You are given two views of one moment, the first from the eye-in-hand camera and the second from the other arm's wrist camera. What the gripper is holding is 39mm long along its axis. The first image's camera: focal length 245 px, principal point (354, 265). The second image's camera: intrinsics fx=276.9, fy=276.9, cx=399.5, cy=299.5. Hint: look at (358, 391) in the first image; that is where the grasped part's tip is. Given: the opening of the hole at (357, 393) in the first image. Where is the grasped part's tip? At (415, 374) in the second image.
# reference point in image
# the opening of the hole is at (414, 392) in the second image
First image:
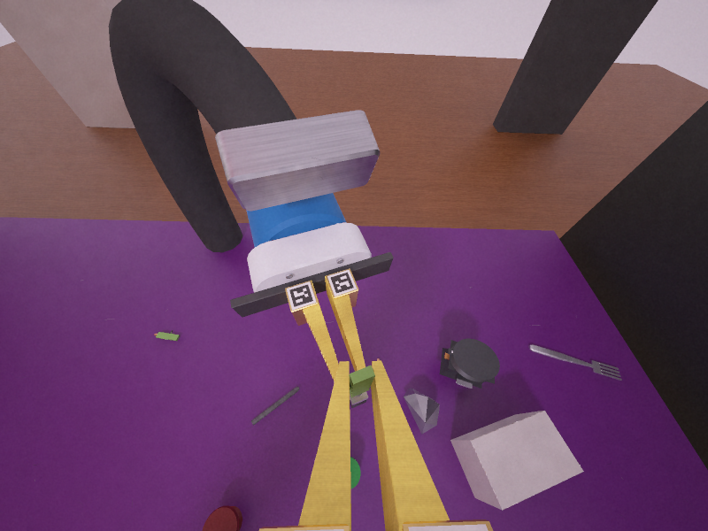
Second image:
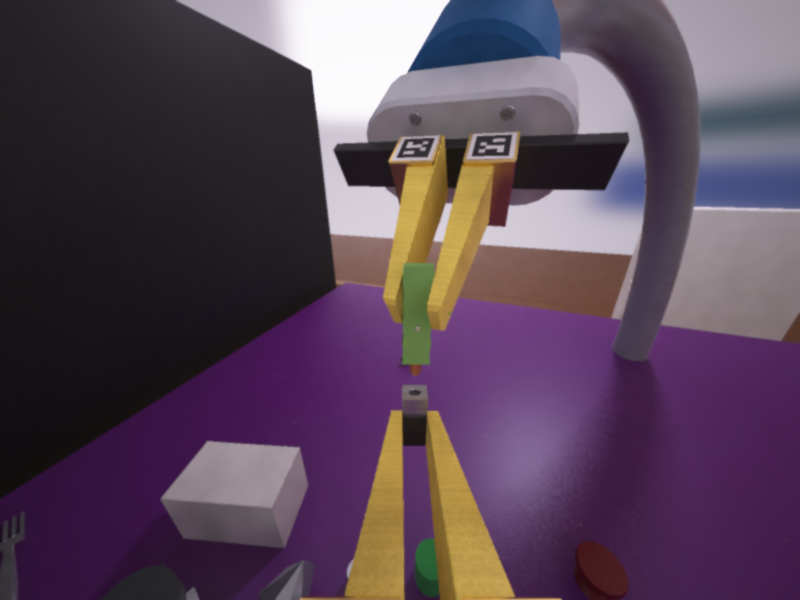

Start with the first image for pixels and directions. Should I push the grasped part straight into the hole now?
Yes. It's lined up and straight, so slide it straight in.
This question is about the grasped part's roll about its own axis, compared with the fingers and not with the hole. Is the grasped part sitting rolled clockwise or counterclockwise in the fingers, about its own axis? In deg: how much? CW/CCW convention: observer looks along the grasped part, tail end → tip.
Counterclockwise, 20°
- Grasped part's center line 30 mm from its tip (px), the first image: (361, 379)
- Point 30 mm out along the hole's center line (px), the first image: (360, 382)
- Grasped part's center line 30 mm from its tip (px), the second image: (417, 294)
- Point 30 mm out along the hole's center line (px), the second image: (417, 317)
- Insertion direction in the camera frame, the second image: [0.00, 0.91, 0.41]
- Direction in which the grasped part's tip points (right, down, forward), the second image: [0.00, 0.91, 0.41]
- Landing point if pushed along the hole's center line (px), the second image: (414, 392)
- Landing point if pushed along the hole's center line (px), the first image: (357, 393)
